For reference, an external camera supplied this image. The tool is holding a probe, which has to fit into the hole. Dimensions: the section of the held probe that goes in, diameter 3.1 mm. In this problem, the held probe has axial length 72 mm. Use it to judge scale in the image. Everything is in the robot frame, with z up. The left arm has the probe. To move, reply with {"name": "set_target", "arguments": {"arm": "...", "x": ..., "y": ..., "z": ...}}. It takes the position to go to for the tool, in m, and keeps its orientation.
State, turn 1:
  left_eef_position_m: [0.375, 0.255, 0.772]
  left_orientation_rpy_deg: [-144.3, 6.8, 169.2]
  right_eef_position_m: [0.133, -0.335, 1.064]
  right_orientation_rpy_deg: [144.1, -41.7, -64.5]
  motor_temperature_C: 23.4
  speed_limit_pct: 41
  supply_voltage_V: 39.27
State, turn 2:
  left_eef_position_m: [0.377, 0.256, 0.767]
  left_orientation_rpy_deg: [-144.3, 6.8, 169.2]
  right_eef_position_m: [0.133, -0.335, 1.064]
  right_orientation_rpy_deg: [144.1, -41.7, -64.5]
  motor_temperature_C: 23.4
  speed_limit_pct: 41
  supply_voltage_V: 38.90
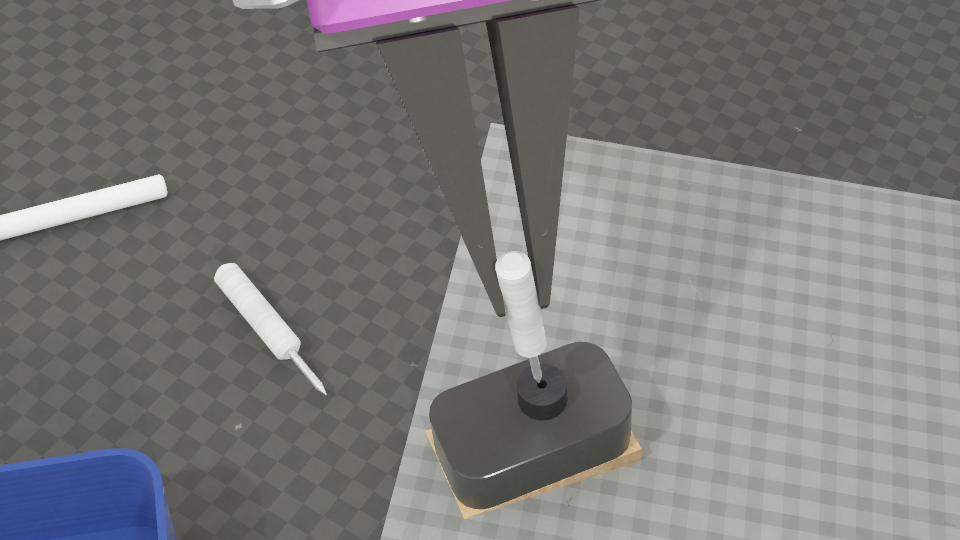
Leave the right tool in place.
{"name": "set_target", "arguments": {"arm": "right", "x": 0.133, "y": -0.335, "z": 1.064}}
